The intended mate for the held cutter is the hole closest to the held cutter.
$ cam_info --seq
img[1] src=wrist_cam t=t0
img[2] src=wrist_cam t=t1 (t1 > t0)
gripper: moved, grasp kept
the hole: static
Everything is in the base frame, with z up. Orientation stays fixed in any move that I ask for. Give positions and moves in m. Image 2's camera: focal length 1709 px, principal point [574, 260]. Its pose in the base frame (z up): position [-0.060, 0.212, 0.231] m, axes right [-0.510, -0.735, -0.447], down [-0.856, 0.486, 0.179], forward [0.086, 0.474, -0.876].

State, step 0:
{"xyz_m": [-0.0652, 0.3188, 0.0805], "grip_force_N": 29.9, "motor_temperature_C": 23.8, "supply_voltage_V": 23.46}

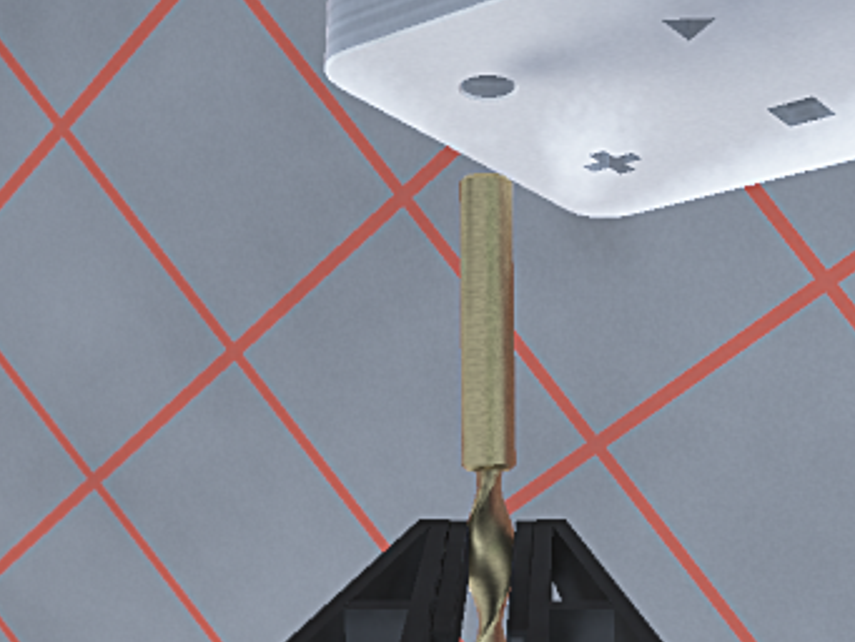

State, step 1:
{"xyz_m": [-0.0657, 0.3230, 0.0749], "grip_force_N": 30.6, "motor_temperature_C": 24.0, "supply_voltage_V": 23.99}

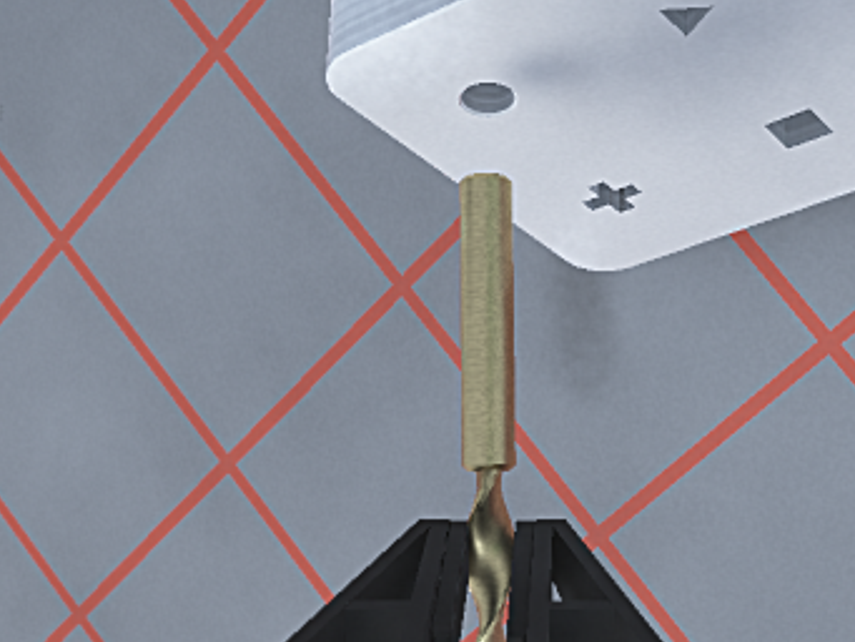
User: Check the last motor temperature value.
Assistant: 24.0 C
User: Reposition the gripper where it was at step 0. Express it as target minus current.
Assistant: [0.0005, -0.0042, 0.0056]
